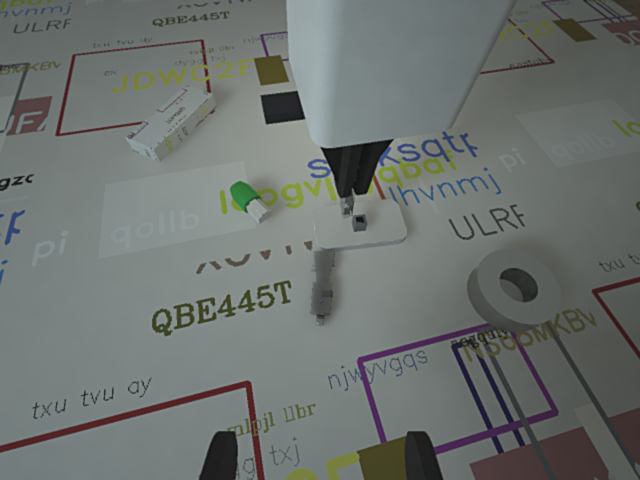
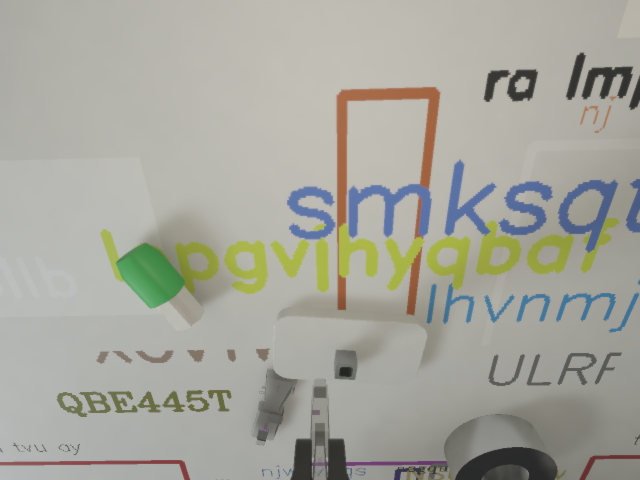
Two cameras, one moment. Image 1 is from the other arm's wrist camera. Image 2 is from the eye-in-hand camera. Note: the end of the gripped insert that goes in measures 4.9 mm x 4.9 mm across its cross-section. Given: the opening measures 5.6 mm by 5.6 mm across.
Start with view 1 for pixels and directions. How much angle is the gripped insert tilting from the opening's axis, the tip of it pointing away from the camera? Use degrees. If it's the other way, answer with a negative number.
-3

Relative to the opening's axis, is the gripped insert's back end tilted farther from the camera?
yes
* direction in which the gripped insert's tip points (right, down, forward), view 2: [0.00, -0.38, 0.92]
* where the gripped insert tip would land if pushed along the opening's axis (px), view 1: [344, 221]
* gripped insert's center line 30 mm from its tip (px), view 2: [320, 452]
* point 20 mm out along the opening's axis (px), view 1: [363, 202]
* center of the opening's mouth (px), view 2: [345, 371]
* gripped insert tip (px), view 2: [320, 382]
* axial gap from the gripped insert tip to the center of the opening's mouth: 6.6 mm

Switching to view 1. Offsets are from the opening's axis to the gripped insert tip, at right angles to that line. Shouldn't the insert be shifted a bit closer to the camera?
No

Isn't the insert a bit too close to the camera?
Yes
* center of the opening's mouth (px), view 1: [360, 219]

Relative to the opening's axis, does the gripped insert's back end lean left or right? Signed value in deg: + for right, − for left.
-1

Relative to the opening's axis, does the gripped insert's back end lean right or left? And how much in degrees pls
left, 1 degree
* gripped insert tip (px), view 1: [345, 215]
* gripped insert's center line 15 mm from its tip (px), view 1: [346, 201]
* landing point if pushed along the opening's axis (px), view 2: [320, 369]

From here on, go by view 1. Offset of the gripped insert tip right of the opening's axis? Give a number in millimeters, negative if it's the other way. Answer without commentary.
-10.5
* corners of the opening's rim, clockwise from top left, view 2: [340, 366], [353, 367], [351, 377], [338, 376]
